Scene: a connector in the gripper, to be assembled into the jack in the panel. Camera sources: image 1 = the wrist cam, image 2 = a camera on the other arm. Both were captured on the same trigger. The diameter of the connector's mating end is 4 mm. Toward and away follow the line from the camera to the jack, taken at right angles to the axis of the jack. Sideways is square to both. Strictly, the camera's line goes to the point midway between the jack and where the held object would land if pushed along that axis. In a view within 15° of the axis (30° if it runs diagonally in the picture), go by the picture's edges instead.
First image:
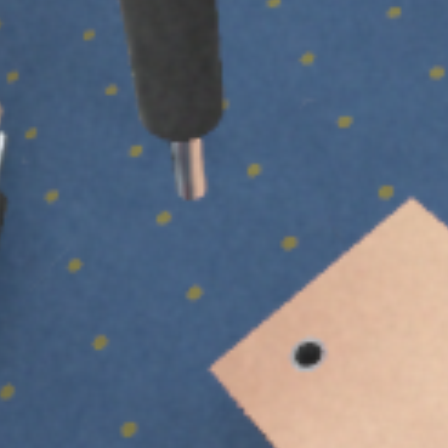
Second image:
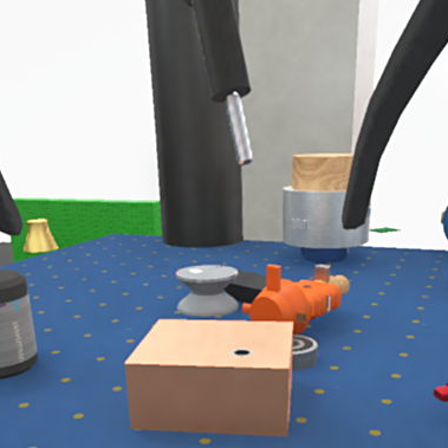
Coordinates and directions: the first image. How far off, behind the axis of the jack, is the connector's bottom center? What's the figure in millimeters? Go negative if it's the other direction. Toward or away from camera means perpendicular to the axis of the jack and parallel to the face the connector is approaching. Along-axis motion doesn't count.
-2.3

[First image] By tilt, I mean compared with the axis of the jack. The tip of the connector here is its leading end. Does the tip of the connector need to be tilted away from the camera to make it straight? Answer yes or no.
no

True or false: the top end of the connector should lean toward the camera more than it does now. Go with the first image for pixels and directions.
False

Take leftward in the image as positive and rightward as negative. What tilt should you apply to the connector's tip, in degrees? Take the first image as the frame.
-15°

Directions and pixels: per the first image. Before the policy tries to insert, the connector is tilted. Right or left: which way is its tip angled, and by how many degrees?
Left, 15 degrees
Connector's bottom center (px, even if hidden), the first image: (191, 190)
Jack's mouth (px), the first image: (308, 354)
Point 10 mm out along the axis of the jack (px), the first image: (290, 326)
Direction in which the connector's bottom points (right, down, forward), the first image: [0.03, 0.53, 0.85]
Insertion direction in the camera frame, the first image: [0.34, 0.54, 0.77]
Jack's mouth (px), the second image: (241, 352)
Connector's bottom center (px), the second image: (245, 163)
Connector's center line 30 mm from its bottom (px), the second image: (221, 47)
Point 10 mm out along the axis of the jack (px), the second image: (241, 320)
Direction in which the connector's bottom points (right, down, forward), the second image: [0.21, 0.97, 0.11]
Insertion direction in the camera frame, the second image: [0.03, 0.93, 0.36]
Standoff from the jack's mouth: 53.1 mm
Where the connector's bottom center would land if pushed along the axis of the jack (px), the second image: (247, 350)
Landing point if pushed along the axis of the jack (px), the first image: (308, 368)
